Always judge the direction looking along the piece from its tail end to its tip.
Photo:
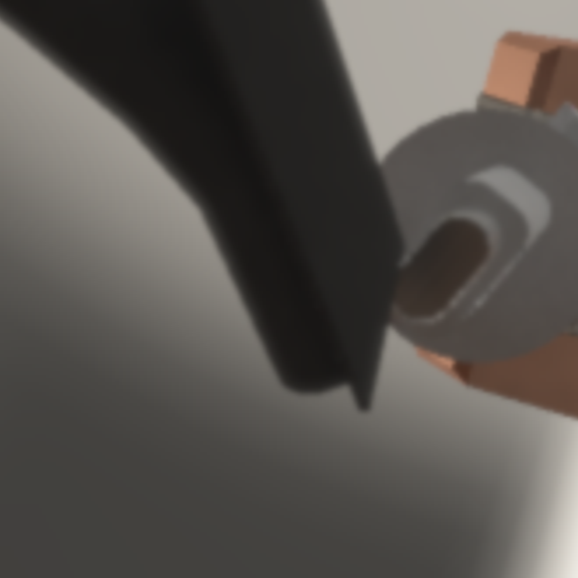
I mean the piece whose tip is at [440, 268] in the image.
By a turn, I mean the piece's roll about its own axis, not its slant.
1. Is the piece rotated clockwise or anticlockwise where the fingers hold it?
anticlockwise
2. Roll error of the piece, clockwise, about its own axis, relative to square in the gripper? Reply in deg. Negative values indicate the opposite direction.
-24
